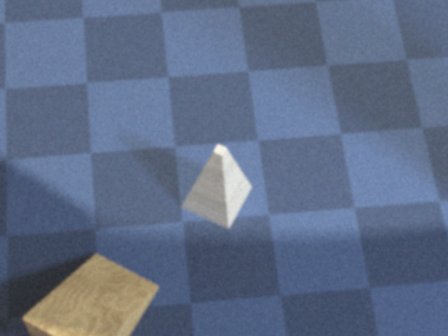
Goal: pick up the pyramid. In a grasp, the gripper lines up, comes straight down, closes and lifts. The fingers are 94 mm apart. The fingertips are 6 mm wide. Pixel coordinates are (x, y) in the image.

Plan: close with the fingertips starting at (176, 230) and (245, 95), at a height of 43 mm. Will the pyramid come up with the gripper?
Yes
